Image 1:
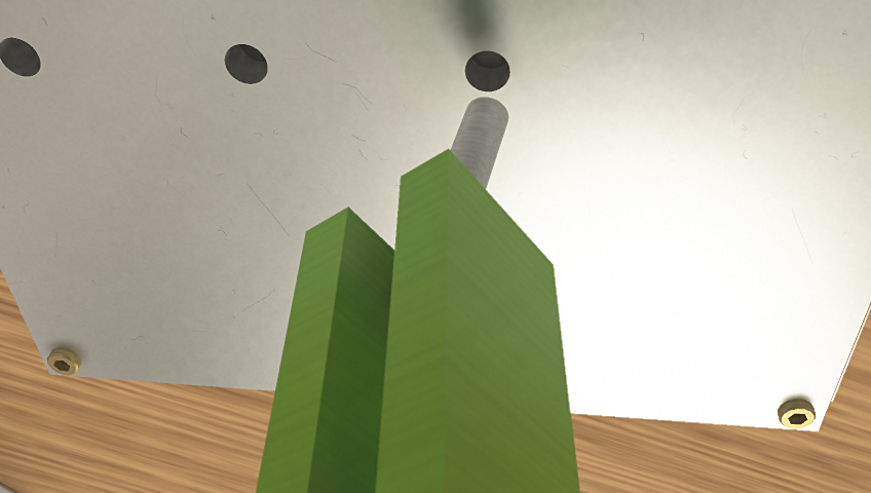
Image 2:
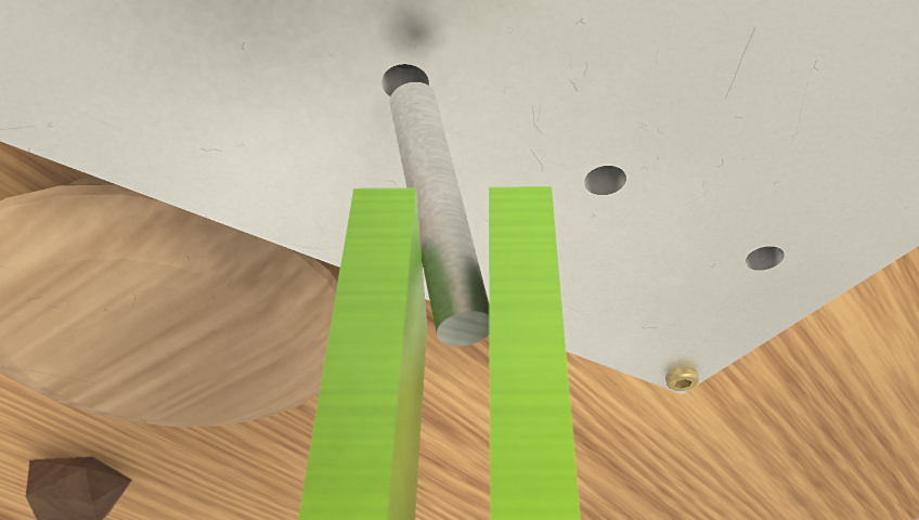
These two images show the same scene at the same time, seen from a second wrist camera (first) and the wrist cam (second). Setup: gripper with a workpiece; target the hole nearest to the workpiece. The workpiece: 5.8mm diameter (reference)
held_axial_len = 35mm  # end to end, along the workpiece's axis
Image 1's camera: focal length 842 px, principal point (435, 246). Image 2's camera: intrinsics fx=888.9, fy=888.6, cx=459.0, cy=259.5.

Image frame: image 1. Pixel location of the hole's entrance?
(487, 71)
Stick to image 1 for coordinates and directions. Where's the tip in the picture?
(487, 115)
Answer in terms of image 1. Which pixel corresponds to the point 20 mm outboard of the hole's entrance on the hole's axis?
(475, 151)
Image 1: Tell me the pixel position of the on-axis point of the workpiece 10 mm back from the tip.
(470, 161)
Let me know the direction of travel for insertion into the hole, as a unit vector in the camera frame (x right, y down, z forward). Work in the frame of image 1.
[0.12, -0.63, 0.77]
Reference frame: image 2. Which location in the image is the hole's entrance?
(405, 83)
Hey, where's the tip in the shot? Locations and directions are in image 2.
(412, 100)
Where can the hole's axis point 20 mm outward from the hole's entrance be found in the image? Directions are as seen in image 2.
(401, 193)
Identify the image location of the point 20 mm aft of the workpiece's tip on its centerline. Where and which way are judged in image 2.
(439, 218)
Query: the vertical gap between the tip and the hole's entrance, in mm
6.7
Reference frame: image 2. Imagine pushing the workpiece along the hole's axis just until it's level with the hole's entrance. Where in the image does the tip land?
(413, 66)
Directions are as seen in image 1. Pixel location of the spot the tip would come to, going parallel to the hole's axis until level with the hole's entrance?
(490, 90)
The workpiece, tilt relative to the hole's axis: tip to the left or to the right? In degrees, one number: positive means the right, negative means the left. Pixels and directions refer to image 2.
-9
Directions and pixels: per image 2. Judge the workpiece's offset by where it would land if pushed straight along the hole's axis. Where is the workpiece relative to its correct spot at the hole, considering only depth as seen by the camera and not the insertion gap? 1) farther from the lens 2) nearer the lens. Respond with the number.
2
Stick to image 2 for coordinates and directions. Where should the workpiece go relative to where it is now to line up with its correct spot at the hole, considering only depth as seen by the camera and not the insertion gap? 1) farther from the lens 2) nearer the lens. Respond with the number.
1
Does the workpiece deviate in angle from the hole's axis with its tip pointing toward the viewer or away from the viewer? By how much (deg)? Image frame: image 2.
1 deg away
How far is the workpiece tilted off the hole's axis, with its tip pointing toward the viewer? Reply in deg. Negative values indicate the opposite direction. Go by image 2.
-1
